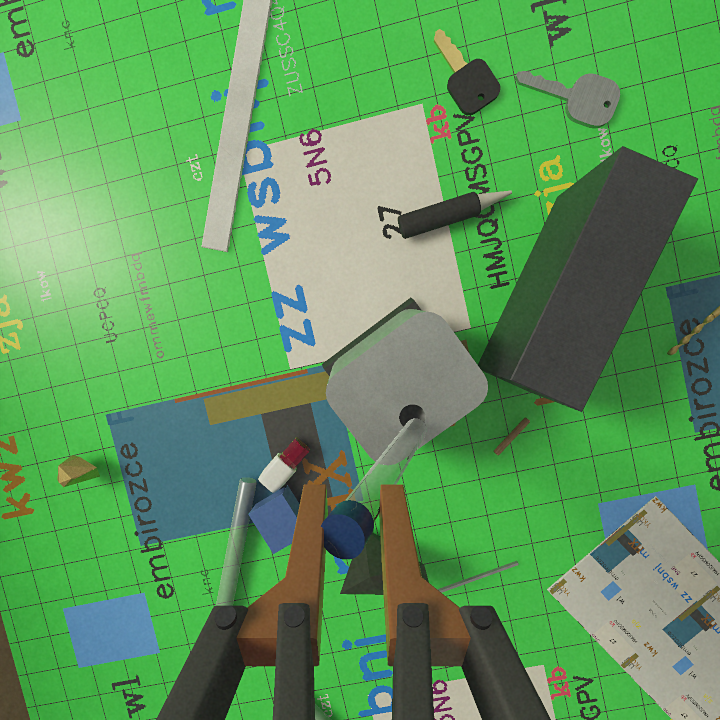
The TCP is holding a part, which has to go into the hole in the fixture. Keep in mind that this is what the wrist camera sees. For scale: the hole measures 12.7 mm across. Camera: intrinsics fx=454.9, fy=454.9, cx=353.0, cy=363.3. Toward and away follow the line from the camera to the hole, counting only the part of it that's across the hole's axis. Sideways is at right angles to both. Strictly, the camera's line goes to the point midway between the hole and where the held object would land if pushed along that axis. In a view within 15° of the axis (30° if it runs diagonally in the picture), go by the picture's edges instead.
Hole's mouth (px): (412, 417)
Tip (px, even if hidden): (416, 428)
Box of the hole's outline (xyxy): [399, 404, 425, 429]
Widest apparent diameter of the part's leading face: 20 px
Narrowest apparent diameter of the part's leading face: 18 px
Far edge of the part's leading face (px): (420, 437)
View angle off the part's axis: 19.3°
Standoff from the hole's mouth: 2.7 mm
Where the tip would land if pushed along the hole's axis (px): (415, 427)
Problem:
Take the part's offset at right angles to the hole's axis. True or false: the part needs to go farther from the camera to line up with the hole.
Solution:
False
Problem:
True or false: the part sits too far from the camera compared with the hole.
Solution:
True
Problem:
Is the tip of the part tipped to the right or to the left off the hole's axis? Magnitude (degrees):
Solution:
16.6° right
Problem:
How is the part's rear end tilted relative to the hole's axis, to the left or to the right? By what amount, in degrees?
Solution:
16.6° left
